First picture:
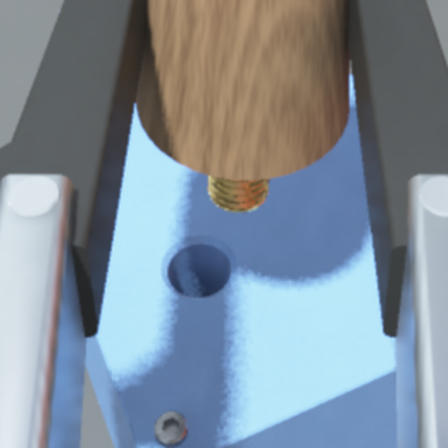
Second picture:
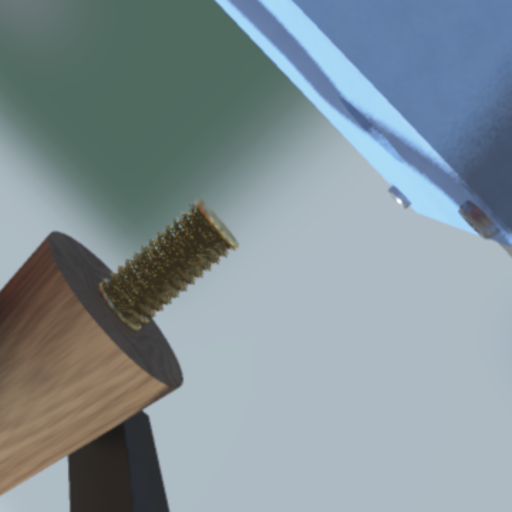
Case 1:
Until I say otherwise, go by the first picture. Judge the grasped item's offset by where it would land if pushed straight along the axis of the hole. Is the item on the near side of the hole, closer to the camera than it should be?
Yes
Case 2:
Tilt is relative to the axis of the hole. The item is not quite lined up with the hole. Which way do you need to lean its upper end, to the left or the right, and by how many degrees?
To the left, 3°
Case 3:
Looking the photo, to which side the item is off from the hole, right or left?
Right
